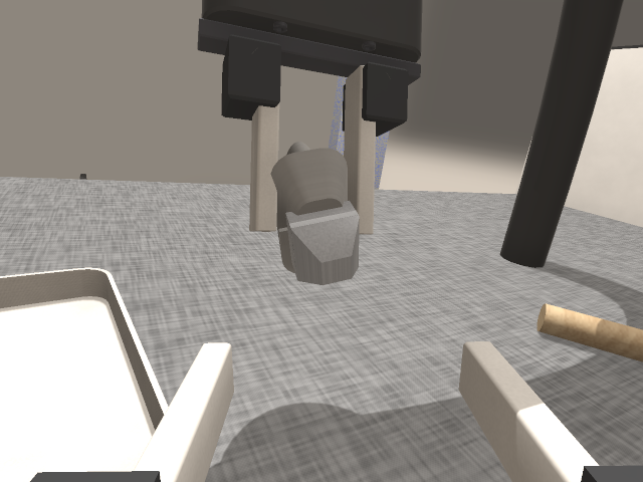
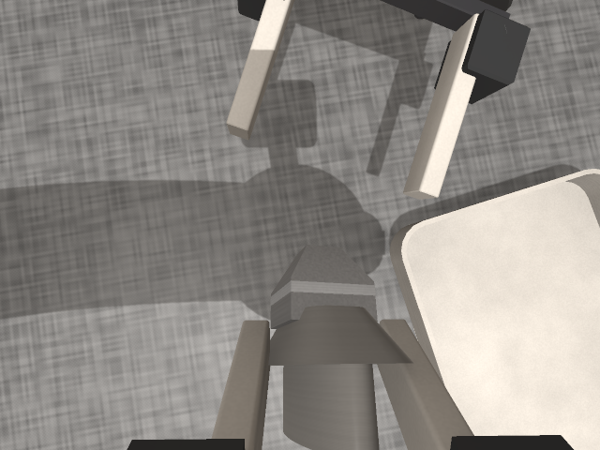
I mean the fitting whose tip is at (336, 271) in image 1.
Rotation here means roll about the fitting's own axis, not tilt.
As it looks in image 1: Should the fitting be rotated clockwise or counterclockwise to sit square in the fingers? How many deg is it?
clockwise, 16°
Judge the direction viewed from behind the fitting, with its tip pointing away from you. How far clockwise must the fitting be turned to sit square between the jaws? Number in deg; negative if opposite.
-16
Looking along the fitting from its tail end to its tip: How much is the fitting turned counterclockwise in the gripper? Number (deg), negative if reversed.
-16
